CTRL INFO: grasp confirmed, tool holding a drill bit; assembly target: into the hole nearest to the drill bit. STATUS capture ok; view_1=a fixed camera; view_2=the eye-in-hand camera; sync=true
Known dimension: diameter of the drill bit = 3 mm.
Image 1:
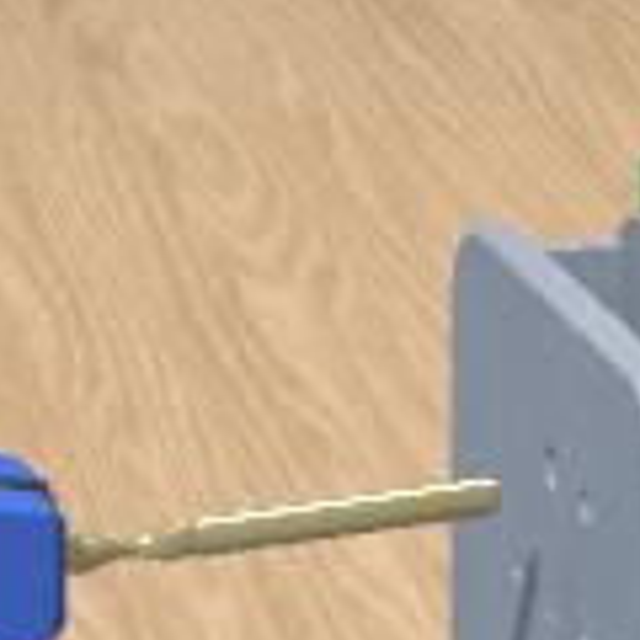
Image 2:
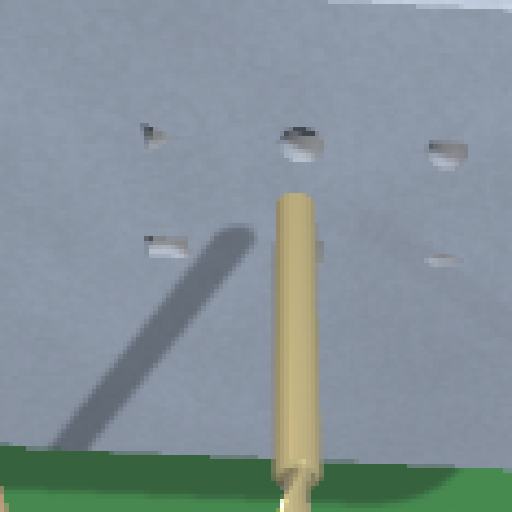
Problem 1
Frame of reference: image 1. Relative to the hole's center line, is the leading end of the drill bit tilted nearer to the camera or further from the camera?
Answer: further
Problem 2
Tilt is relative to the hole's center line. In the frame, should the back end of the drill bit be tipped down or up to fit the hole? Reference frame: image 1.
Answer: up
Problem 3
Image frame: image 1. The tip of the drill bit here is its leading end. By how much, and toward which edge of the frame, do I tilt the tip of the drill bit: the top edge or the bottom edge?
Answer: 4° toward the bottom edge
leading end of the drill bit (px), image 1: [493, 495]
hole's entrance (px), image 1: [550, 466]
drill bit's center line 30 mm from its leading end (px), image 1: [136, 546]
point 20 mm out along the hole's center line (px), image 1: [306, 485]
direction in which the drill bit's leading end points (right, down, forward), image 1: [0.95, -0.18, 0.25]
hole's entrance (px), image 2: [301, 145]
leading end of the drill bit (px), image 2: [295, 204]
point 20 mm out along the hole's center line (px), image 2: [267, 330]
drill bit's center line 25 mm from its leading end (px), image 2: [297, 474]
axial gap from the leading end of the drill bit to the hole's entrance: 4.7 mm
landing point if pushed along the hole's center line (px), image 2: [302, 165]
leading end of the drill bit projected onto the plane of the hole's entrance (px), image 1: [550, 491]
